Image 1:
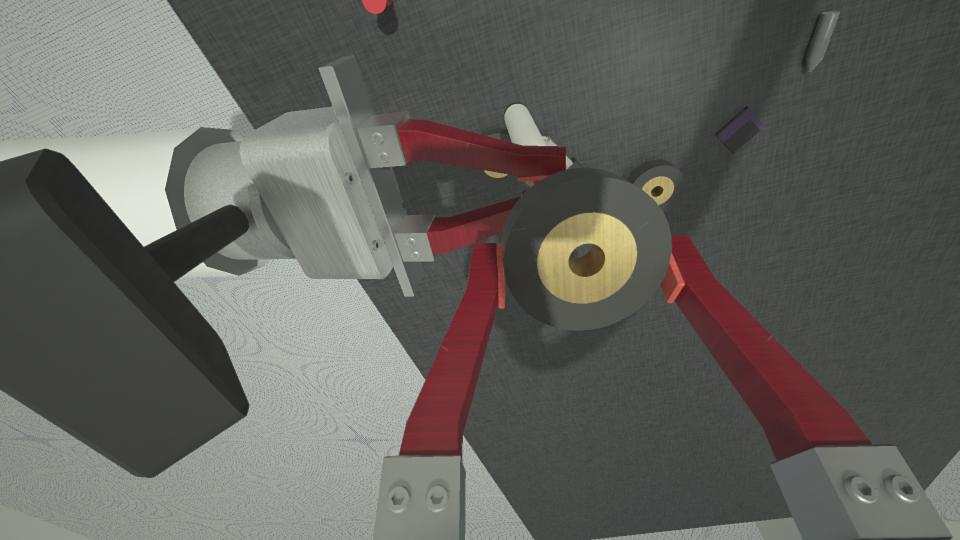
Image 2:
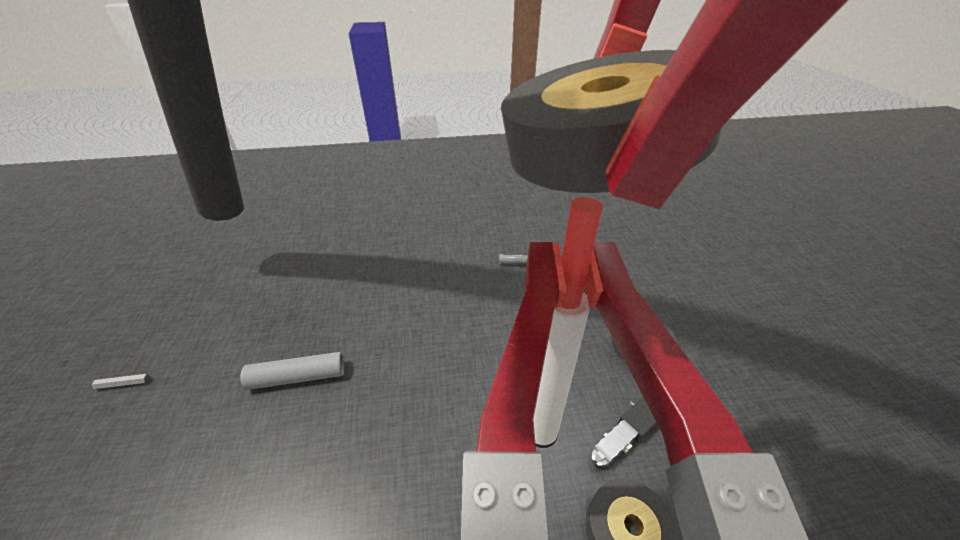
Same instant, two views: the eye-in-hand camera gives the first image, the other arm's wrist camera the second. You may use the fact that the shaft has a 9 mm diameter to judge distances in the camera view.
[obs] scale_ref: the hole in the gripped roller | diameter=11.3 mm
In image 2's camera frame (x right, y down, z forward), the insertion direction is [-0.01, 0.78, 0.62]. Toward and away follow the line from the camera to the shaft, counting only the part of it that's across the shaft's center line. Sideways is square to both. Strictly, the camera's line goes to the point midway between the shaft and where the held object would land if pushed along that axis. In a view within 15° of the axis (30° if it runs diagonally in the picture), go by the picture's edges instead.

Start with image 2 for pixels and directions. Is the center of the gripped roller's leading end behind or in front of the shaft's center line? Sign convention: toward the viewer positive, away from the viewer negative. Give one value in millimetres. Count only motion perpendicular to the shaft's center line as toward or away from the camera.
-3
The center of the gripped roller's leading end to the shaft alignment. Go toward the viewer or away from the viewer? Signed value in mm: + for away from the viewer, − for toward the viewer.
-3
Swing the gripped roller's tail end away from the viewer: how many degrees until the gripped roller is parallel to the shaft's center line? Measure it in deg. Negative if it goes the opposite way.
5
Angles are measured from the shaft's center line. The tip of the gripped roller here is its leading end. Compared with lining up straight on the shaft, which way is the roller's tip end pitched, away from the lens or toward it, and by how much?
Away from the lens, 5°
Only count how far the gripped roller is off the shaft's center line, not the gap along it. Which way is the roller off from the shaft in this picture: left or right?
right
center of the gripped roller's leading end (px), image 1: (576, 243)
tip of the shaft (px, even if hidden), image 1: (557, 213)
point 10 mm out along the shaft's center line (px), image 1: (563, 227)
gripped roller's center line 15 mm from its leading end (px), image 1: (586, 260)
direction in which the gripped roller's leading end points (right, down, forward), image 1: [0.01, -0.42, 0.91]
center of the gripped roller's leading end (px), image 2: (606, 144)
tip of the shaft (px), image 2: (586, 204)
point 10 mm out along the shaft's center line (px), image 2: (593, 171)
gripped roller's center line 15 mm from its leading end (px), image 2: (605, 85)
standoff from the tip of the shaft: 17 mm
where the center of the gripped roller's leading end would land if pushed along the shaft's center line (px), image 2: (594, 199)
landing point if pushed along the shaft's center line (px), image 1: (565, 218)
